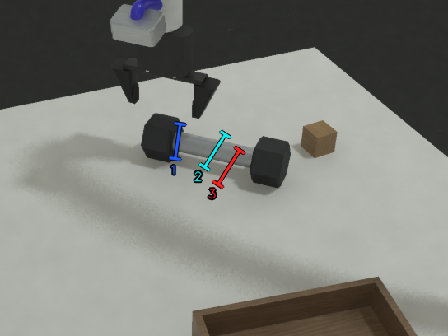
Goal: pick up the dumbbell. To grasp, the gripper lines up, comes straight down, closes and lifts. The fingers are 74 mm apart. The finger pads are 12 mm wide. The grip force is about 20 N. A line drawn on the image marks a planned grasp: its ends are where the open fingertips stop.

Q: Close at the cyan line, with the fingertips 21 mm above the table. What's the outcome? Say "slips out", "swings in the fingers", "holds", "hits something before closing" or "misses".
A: holds
